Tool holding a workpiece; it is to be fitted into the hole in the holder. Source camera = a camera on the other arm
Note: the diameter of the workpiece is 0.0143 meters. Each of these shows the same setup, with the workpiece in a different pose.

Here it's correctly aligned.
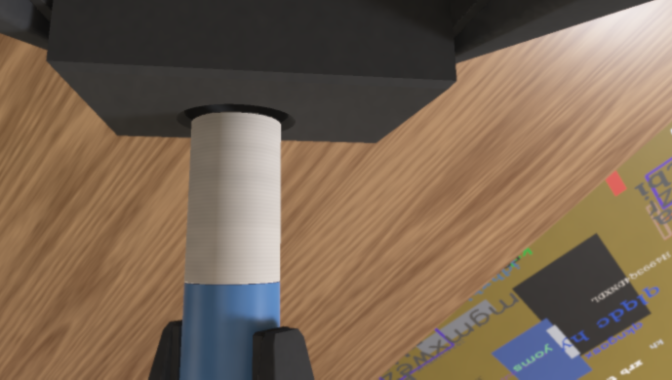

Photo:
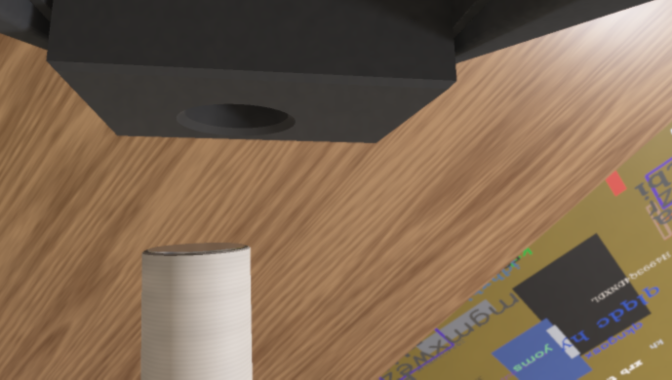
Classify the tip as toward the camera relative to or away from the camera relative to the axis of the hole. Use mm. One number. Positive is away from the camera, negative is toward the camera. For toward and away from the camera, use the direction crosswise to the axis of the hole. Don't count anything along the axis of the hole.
-7.5
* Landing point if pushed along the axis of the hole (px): (203, 106)

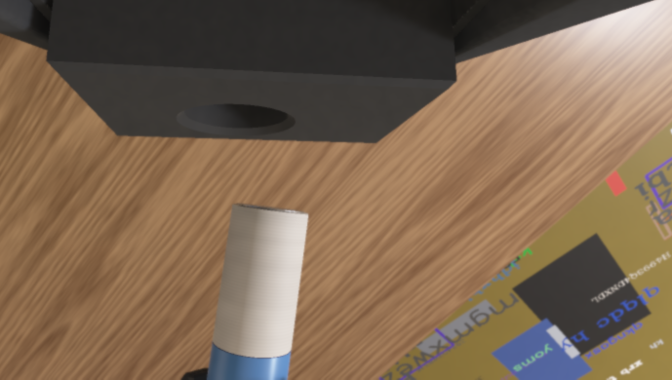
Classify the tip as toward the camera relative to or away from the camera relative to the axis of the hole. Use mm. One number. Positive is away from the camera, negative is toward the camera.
14.4
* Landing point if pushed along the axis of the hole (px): (271, 142)

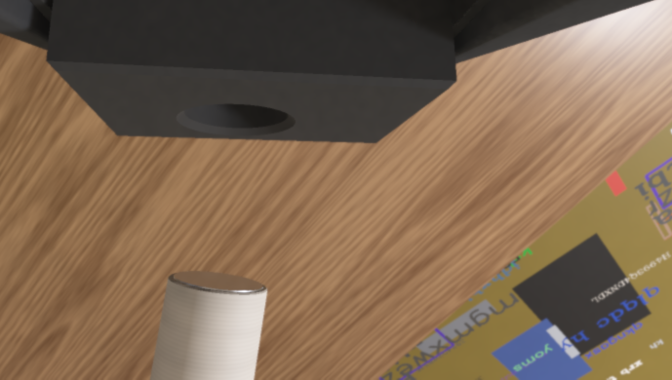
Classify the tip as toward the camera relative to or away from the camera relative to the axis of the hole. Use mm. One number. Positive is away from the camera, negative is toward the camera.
-3.0
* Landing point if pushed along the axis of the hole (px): (224, 116)

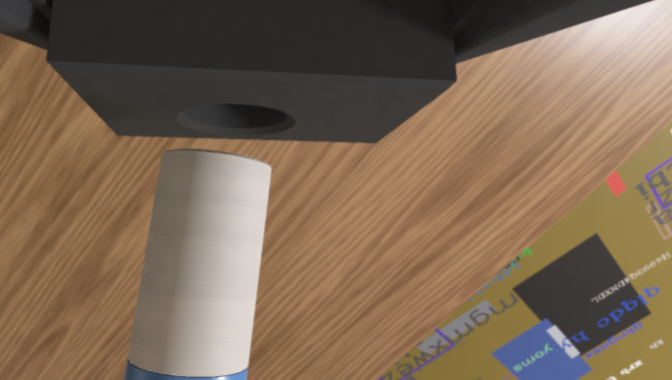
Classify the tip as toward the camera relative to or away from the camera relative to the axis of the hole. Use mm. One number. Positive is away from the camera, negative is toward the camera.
-12.8
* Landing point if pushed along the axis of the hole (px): (220, 96)

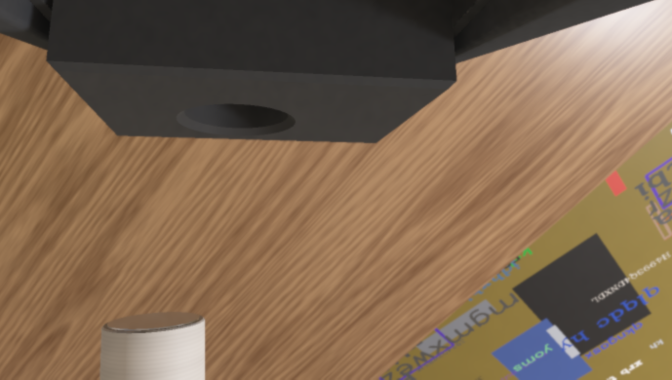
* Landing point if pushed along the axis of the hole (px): (166, 119)

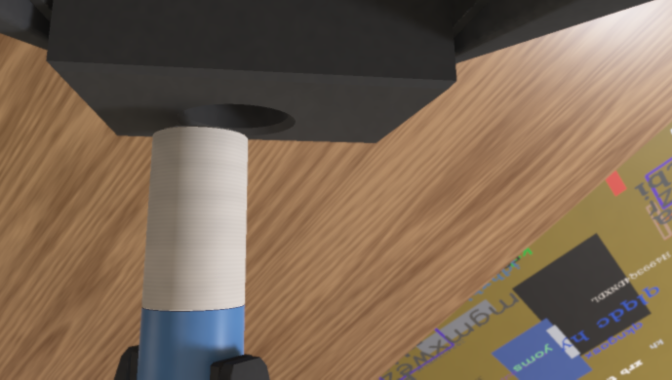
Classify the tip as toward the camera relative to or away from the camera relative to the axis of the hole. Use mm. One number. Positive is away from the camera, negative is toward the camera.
-2.4
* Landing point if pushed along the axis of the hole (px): (202, 116)
